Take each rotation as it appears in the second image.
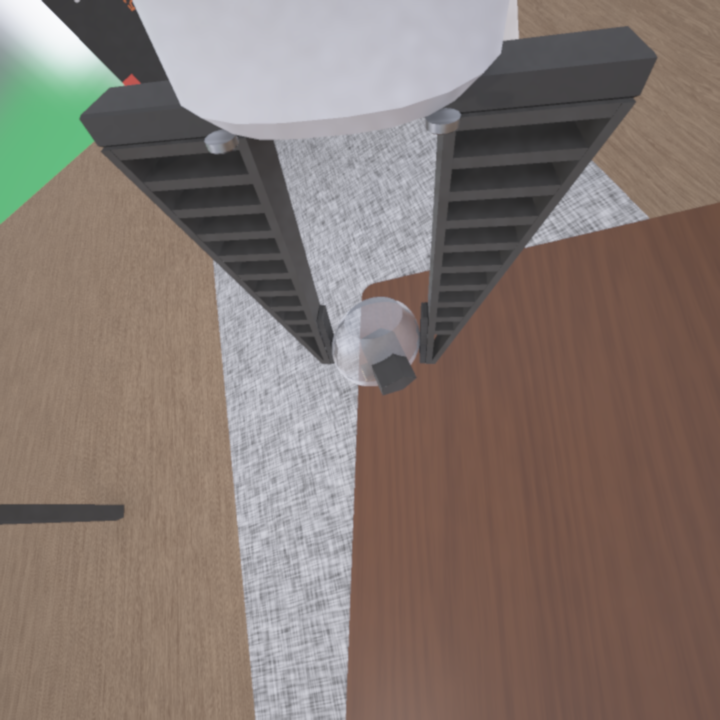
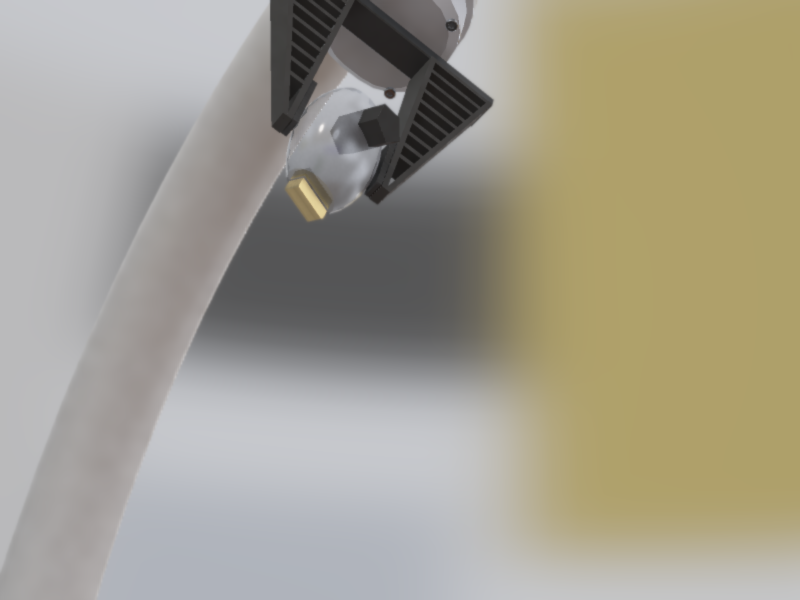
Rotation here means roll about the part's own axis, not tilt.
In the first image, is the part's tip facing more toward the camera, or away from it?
Away
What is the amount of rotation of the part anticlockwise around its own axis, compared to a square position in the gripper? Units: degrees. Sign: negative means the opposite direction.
-24.4
